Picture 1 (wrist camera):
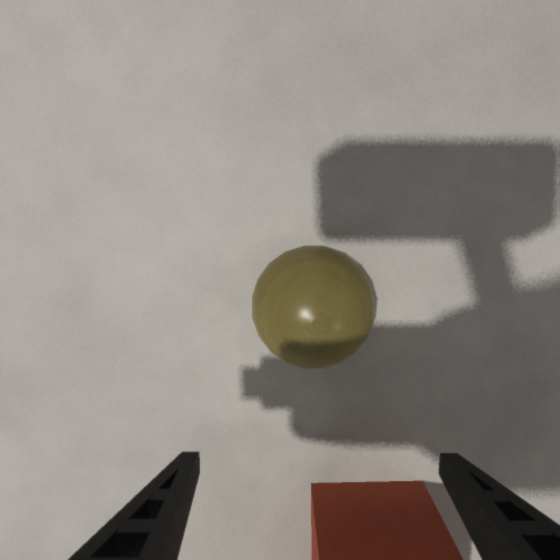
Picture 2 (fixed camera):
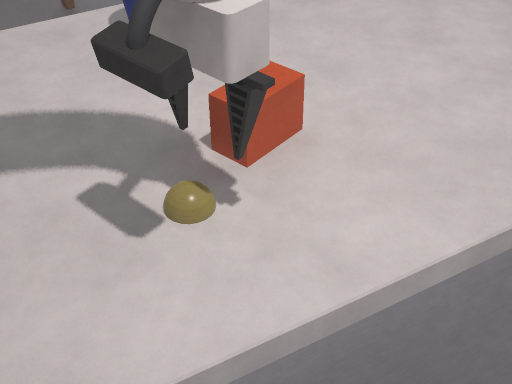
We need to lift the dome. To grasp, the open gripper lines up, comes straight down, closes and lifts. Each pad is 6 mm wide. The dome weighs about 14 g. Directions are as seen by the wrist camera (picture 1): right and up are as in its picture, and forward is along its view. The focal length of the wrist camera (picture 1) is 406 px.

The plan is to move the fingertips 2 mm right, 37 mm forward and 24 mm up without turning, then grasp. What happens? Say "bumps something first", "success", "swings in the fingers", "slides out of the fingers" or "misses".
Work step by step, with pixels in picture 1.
Open fingertips: [226, 341] and [401, 342]
Their height above the table: 12 mm
Way in: clear.
The fingers overlap it by 9 mm from their tips.
They meet a corner or a slope.
That's too steep for friction to hold.
Answer: slides out of the fingers
